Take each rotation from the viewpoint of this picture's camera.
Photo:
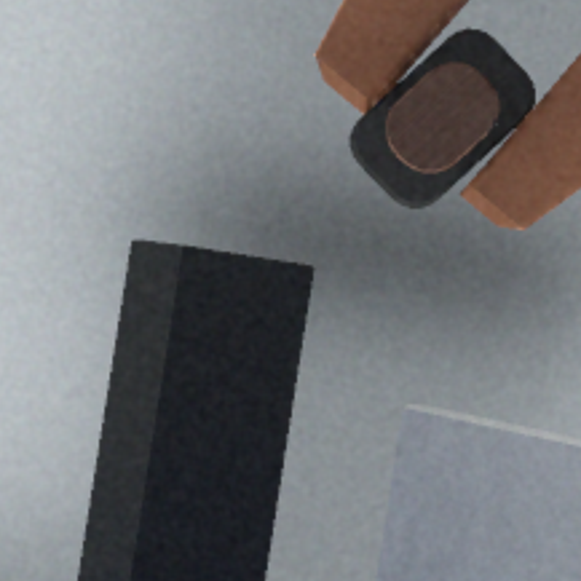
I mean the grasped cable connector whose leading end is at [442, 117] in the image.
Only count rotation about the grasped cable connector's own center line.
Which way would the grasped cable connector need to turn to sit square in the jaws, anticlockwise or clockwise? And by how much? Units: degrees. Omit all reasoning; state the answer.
6° anticlockwise
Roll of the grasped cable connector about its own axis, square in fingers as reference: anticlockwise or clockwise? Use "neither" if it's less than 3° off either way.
Clockwise
